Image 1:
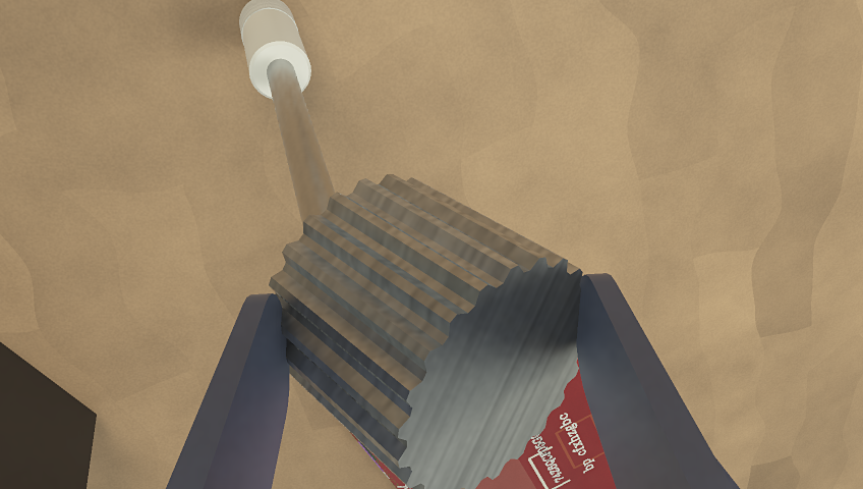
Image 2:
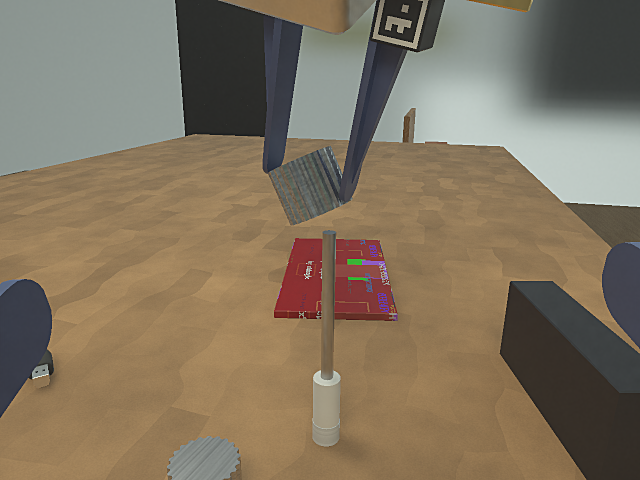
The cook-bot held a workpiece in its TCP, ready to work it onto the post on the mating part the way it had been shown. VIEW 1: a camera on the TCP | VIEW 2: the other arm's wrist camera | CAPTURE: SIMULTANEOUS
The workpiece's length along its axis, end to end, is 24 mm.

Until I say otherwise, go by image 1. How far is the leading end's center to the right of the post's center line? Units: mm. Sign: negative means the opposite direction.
3.1
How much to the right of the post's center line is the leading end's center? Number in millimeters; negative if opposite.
3.1
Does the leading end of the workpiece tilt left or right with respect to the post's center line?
Left
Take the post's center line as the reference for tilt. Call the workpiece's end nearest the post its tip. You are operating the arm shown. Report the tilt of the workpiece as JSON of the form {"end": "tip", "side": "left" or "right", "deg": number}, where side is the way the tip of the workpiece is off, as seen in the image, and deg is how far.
{"end": "tip", "side": "left", "deg": 25.9}
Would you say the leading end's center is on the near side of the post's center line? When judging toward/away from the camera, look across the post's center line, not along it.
Yes
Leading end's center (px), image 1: (365,282)
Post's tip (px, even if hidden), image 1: (333,259)
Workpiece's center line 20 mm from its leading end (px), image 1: (478,364)
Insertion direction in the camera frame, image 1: [-0.26, -0.54, 0.80]
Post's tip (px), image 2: (329,232)
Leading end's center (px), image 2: (321,212)
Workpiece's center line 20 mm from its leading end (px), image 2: (302,168)
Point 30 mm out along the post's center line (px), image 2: (330,162)
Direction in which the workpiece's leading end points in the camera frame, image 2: [0.39, 0.91, 0.12]
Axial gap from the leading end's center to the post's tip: 9.1 mm
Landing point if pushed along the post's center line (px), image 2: (321,232)
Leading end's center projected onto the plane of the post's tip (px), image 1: (352,243)
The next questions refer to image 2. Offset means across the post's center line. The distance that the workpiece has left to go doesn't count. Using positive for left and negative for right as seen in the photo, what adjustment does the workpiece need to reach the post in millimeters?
-3.4 mm
